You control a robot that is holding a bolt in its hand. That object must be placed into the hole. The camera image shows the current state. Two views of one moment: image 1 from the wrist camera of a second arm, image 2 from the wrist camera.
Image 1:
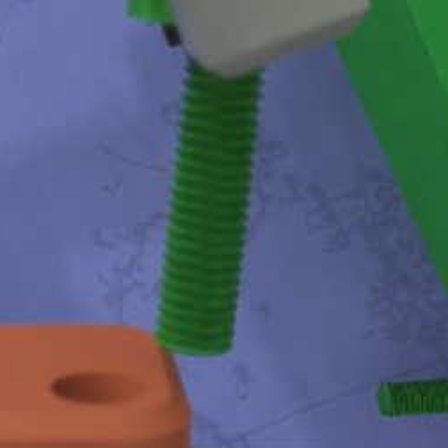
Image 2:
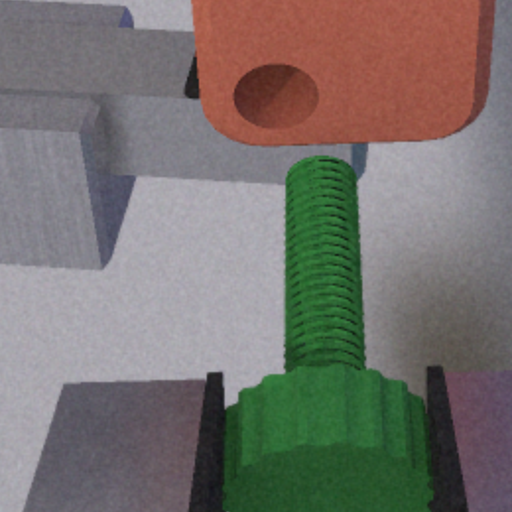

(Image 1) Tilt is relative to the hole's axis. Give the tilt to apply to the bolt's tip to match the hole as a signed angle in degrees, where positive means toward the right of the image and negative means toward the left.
+5°
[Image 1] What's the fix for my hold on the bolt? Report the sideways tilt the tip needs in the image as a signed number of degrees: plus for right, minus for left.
5°
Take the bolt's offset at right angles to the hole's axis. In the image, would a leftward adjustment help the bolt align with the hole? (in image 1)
Yes
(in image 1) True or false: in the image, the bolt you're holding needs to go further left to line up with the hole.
True
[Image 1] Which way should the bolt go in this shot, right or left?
It should go left.
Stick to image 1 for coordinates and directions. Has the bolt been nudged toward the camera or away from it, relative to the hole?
Away from it
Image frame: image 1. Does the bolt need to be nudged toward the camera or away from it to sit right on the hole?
Toward it
